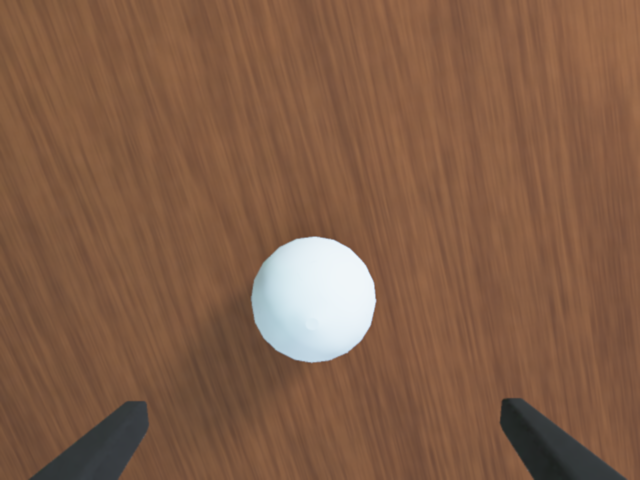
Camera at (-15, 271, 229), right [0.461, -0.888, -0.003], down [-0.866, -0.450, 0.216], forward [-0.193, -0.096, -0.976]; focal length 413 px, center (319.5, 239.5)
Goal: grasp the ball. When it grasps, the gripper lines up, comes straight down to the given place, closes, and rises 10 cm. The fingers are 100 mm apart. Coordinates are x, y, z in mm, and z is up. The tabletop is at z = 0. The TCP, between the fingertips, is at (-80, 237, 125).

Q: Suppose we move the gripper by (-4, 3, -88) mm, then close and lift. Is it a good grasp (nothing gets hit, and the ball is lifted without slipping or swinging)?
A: Yes

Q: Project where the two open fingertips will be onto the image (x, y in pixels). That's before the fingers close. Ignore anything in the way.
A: (212, 306) and (415, 304)

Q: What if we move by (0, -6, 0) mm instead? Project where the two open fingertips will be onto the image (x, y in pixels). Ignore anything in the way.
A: (166, 422) and (517, 420)

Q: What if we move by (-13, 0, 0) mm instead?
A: (130, 449) and (476, 447)
